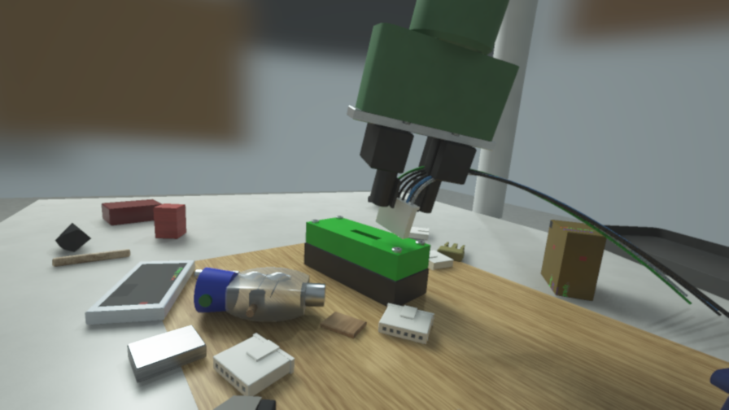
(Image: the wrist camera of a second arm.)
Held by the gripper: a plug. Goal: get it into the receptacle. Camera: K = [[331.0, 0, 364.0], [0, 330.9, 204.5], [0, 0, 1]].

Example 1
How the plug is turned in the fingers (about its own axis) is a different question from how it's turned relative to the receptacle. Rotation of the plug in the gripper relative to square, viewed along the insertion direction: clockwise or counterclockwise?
Counterclockwise
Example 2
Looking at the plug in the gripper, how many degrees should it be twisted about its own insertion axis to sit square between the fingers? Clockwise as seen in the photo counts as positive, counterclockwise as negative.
28°
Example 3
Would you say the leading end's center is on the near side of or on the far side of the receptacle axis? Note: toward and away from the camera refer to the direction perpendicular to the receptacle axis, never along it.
Near side
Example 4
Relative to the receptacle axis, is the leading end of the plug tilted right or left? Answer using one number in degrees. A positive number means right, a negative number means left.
-10
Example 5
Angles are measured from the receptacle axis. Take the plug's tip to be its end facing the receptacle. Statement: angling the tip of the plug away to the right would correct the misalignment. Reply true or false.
true
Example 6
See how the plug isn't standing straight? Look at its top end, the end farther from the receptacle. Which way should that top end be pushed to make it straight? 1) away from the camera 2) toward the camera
1
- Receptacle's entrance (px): (365, 234)
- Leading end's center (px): (391, 229)
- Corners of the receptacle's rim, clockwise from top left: (349, 230), (355, 229), (382, 238), (376, 239)
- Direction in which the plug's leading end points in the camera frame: [-0.24, 0.91, 0.33]
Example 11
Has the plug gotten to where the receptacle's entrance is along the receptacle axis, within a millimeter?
No
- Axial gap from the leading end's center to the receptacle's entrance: 9.3 mm
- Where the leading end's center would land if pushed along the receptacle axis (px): (390, 242)
